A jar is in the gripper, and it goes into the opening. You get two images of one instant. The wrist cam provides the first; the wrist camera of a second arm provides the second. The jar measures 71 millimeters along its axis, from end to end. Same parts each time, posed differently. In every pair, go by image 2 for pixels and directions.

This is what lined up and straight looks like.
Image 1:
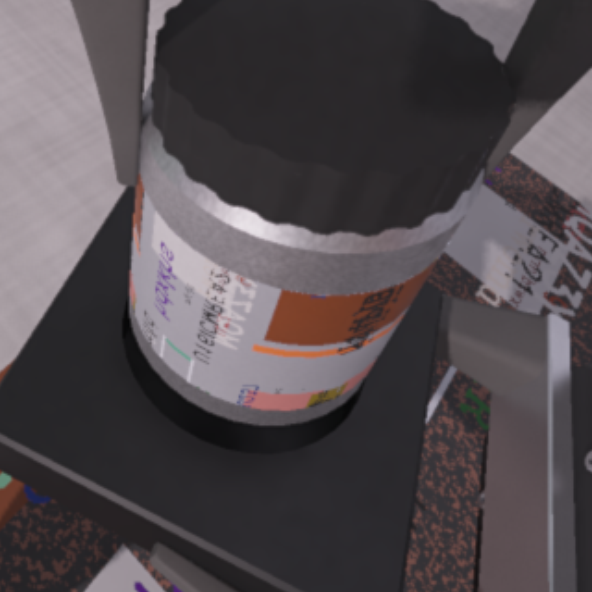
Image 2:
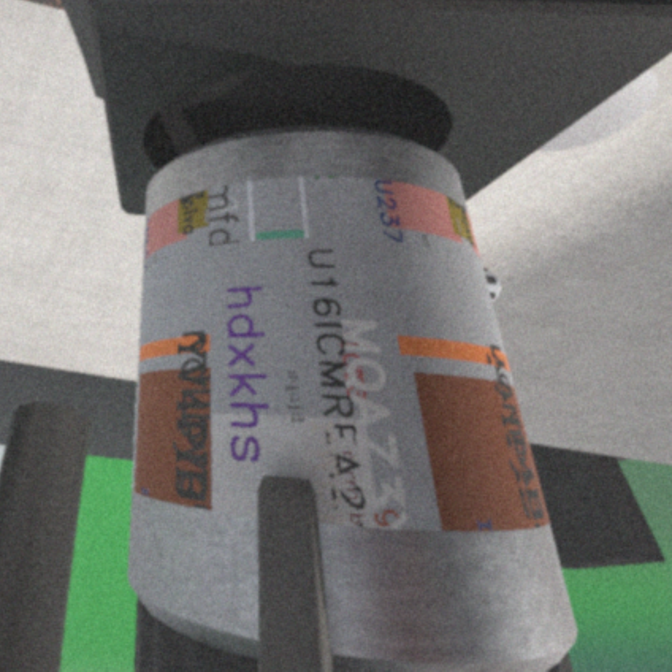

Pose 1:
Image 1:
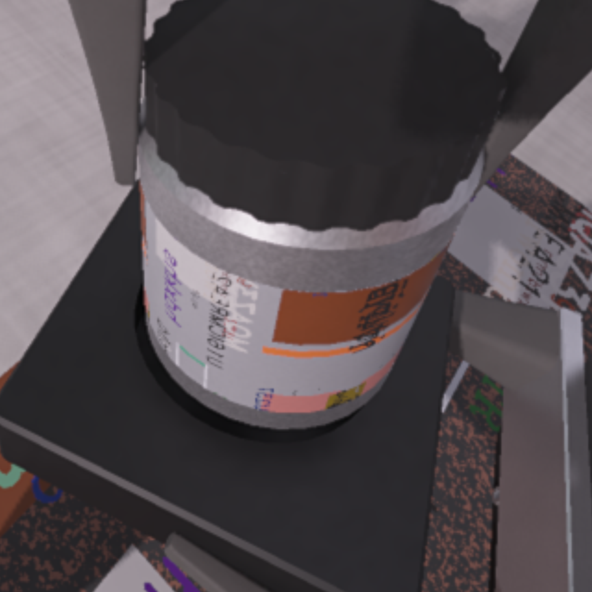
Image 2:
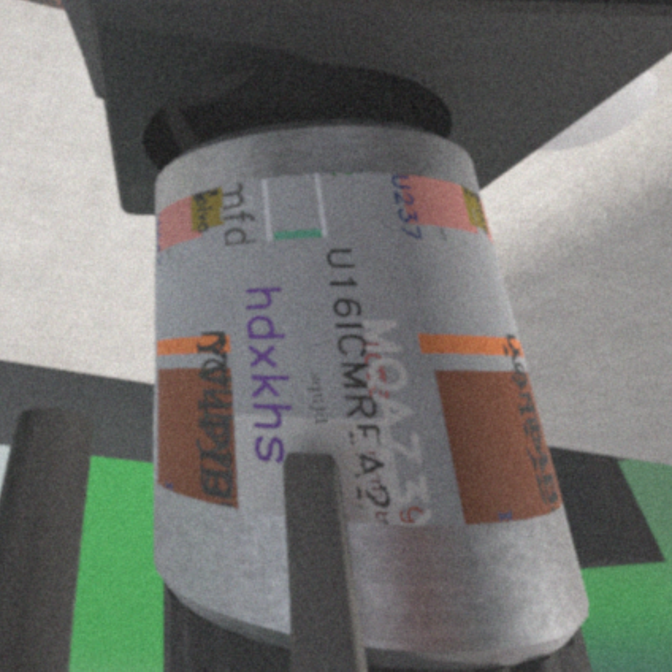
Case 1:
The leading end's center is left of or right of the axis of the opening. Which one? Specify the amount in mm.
2 mm right
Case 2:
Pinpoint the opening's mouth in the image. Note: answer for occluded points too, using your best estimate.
(288, 147)
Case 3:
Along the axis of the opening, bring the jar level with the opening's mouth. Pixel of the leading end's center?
(299, 143)

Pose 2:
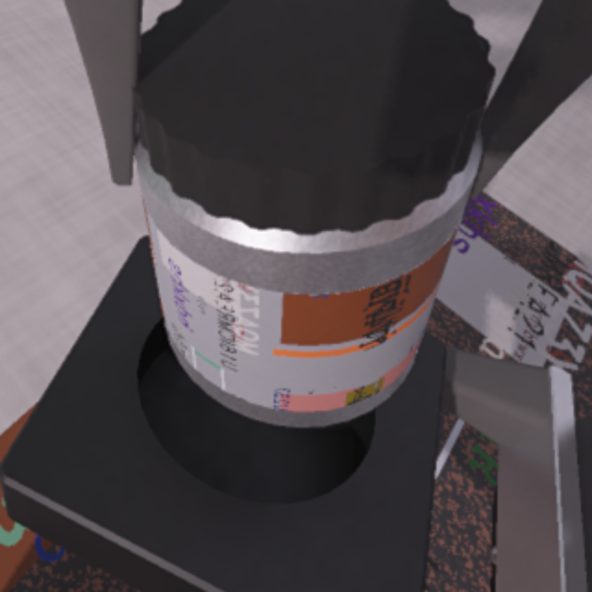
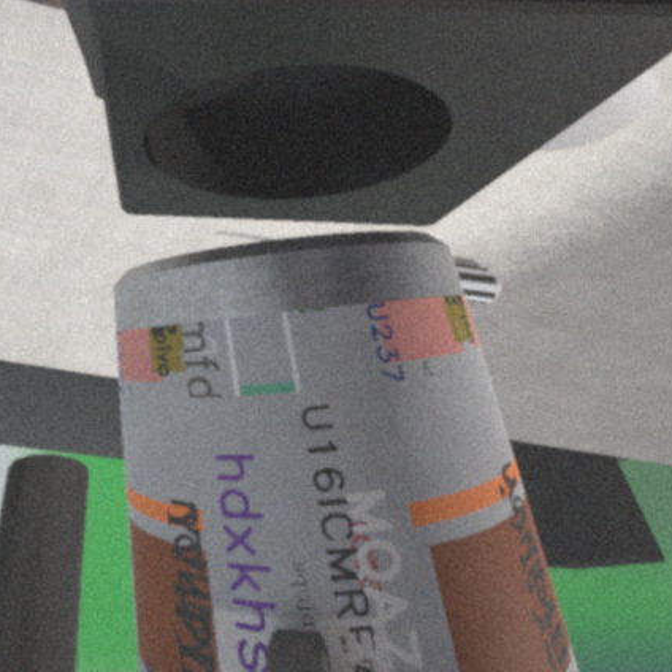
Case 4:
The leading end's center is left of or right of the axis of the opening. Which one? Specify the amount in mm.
5 mm left
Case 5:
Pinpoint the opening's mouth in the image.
(288, 147)
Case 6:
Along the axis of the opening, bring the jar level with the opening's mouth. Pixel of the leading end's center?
(263, 141)

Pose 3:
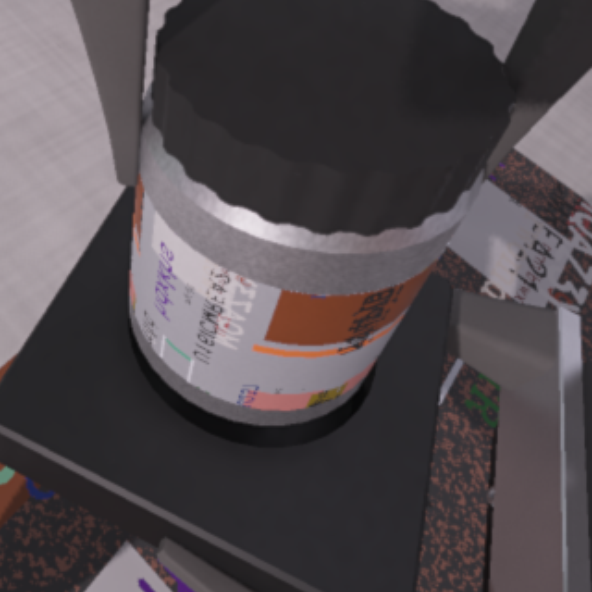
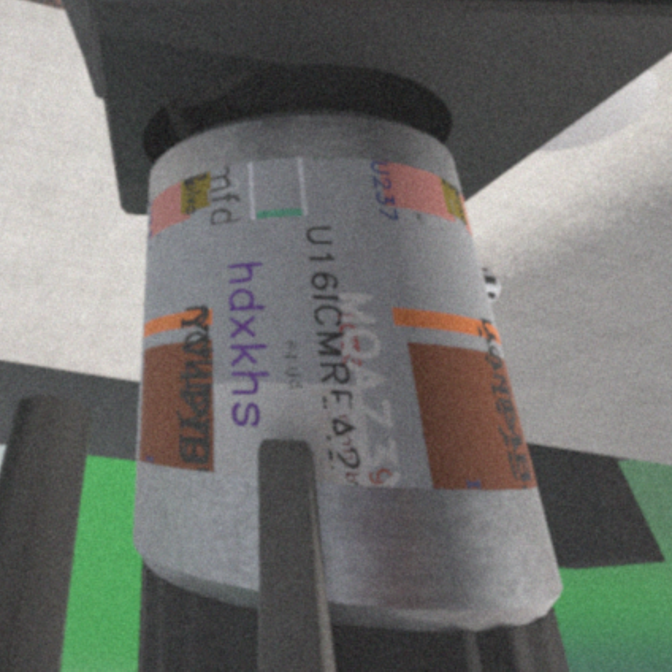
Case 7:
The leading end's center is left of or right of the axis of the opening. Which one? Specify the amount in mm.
0 mm
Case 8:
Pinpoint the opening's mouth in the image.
(288, 147)
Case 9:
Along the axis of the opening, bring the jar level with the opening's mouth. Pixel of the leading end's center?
(289, 150)

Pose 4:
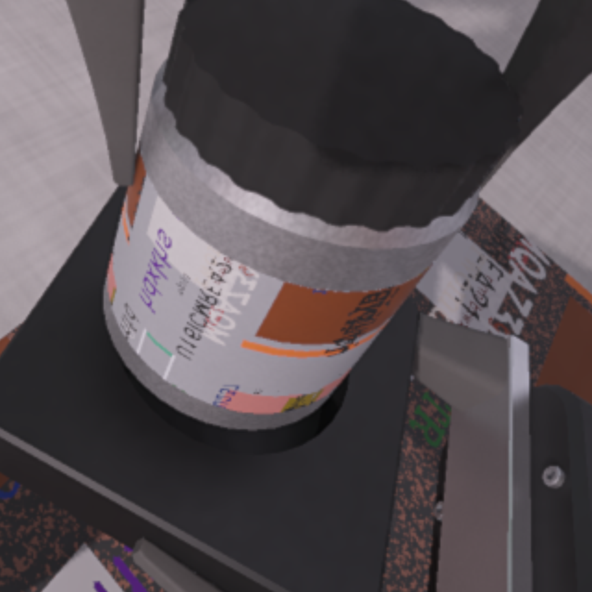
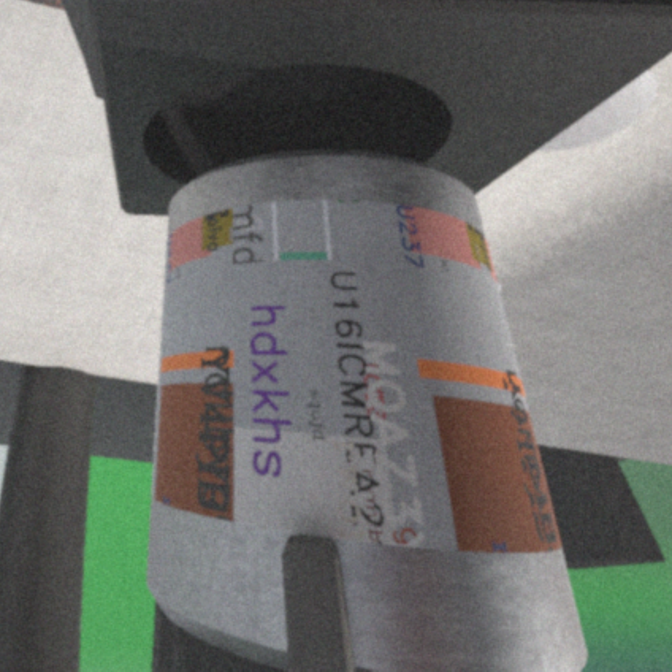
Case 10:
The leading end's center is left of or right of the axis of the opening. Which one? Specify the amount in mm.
3 mm right
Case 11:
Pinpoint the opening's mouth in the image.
(288, 147)
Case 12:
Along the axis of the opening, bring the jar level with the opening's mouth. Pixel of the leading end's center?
(306, 156)
